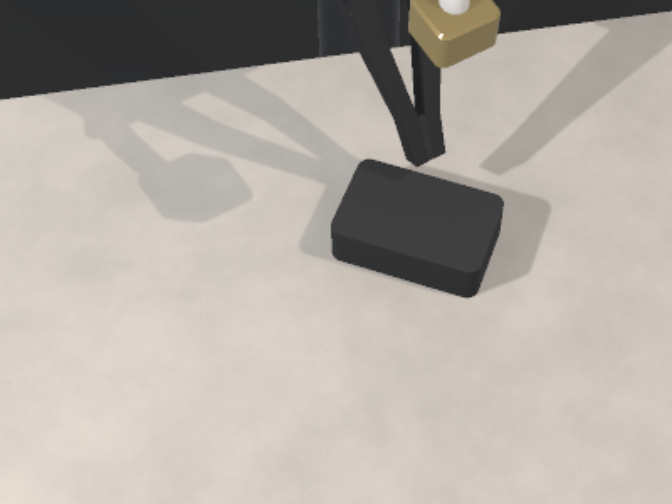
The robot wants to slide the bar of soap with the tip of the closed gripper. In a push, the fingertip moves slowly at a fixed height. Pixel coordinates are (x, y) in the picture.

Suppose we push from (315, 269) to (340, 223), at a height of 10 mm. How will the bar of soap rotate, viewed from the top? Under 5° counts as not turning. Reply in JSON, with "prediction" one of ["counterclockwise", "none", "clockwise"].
{"prediction": "clockwise"}
